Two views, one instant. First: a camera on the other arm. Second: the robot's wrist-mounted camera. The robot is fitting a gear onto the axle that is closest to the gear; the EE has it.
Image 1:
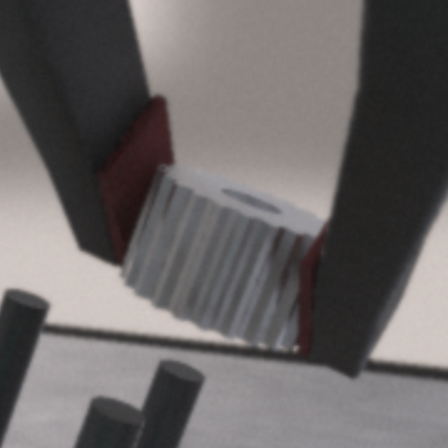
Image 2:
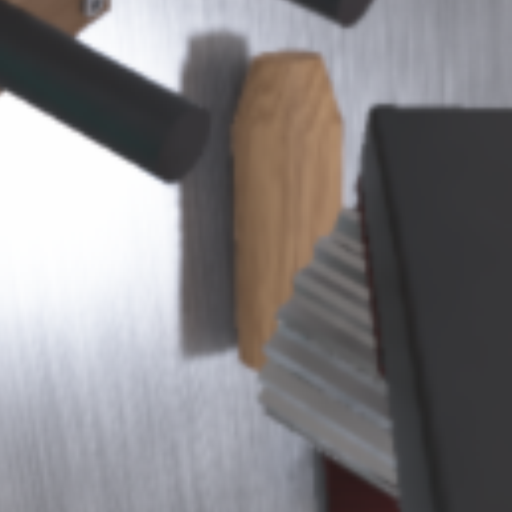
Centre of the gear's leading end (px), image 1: (211, 306)
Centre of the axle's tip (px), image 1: (118, 409)
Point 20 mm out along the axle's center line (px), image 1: (160, 296)
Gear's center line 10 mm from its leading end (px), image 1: (235, 246)
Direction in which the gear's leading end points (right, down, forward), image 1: [-0.34, 0.90, 0.28]
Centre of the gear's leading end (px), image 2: (341, 295)
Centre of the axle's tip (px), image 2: (184, 146)
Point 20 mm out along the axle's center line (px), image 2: (336, 230)
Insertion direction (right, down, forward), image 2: [-0.77, -0.50, 0.39]
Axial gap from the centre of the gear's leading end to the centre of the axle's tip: 21.9 mm
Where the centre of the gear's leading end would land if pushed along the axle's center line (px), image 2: (181, 203)
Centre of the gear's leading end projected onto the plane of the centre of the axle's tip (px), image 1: (162, 432)
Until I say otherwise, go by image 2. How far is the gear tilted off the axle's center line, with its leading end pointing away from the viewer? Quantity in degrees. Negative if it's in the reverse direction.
0
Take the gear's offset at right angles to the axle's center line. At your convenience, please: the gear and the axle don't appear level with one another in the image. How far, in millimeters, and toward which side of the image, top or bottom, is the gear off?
Toward the bottom, 5.6 mm
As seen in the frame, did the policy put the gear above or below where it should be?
Below
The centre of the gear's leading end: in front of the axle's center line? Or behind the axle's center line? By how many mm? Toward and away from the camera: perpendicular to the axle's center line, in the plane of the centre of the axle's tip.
6.1 mm behind
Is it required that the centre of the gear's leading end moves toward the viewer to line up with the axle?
Yes
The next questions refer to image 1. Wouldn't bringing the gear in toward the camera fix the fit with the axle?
No
